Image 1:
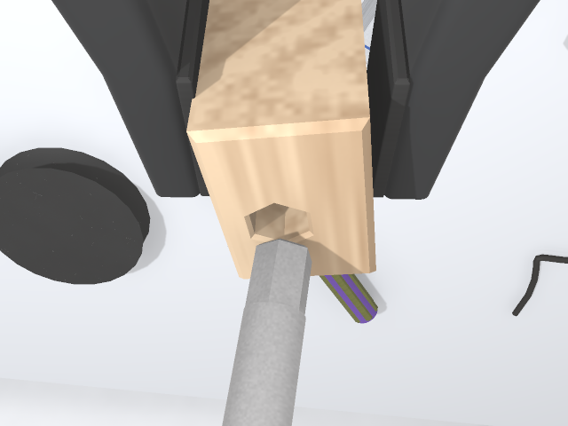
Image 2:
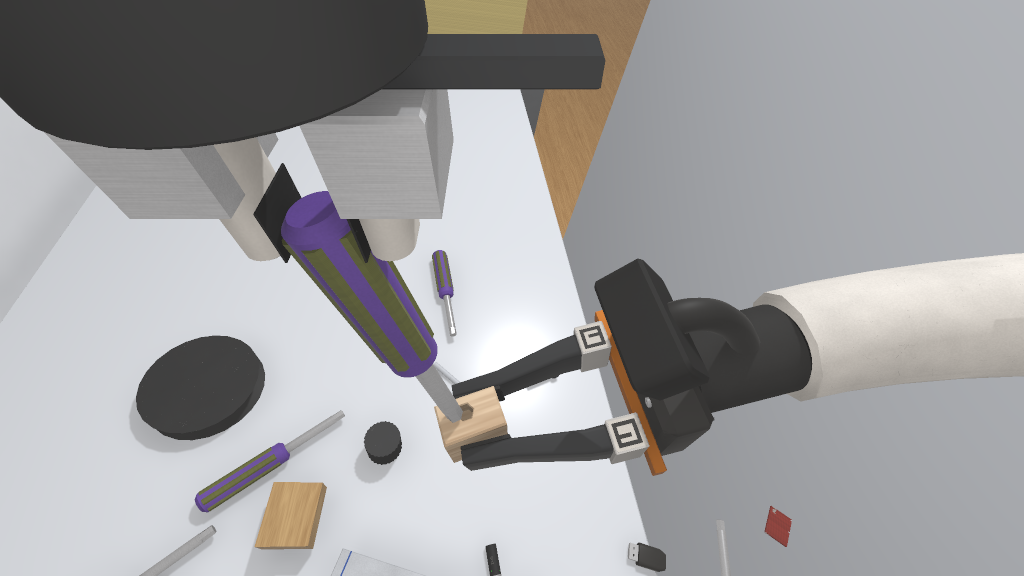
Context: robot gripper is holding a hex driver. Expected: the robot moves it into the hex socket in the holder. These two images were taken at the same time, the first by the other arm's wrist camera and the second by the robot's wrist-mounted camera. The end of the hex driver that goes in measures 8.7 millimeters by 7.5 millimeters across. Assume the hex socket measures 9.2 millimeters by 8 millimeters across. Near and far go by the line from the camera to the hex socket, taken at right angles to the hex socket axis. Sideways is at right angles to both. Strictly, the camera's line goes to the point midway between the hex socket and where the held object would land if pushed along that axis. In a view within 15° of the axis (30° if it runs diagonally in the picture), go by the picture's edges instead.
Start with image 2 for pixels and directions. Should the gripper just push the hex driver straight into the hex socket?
No. Tilt the hex driver's rear end 6° right and 8° to the near side, pivoting on its leading end. Turn it 2° clockwise, as seen from its rear end. Shift the hex driver 5.0 mm right. Then guide it straight in.
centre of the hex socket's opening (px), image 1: (279, 226)
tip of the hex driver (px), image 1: (284, 250)
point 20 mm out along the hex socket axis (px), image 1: (274, 358)
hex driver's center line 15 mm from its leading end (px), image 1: (269, 349)
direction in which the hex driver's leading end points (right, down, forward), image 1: [0.14, -0.86, 0.50]
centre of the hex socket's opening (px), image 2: (464, 412)
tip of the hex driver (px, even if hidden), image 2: (455, 415)
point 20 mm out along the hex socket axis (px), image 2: (460, 399)
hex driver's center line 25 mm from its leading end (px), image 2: (441, 394)
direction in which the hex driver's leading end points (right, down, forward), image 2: [0.16, 0.62, 0.77]
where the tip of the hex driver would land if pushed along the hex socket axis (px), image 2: (455, 415)
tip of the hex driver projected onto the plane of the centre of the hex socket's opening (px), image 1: (285, 246)
